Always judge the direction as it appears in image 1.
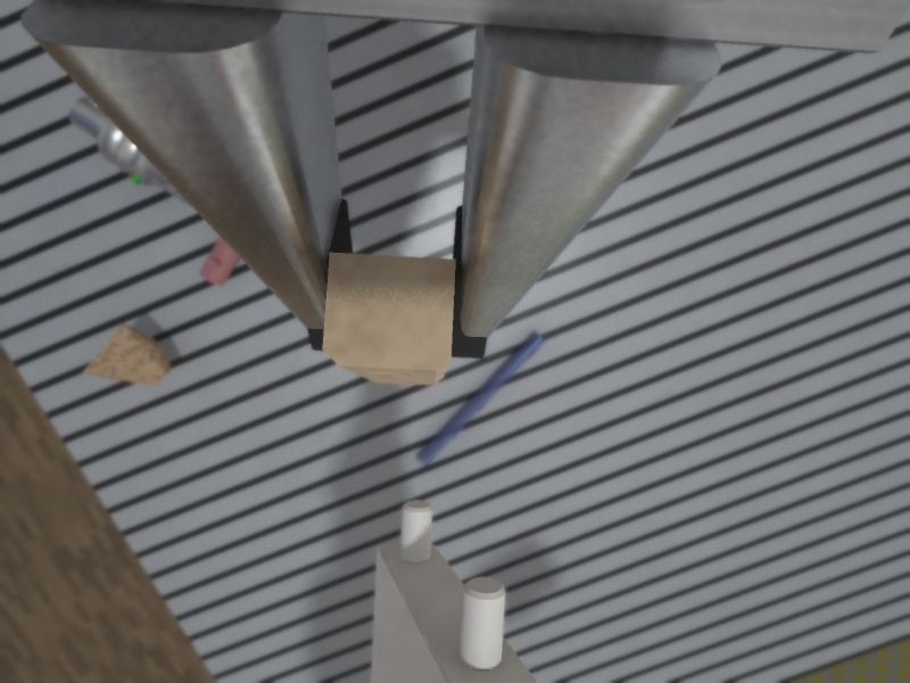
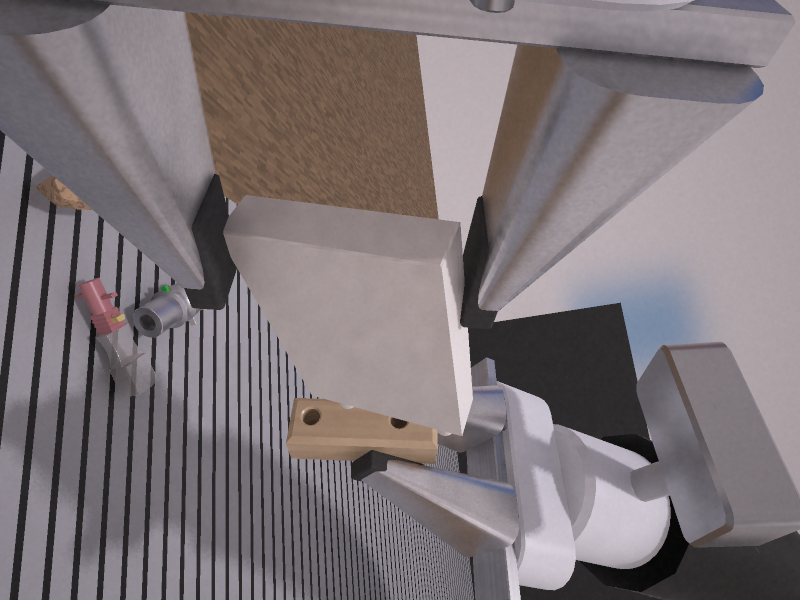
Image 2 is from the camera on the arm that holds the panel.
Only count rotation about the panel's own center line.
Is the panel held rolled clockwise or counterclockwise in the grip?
Counterclockwise

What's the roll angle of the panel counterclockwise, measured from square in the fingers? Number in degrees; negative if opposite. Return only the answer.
18
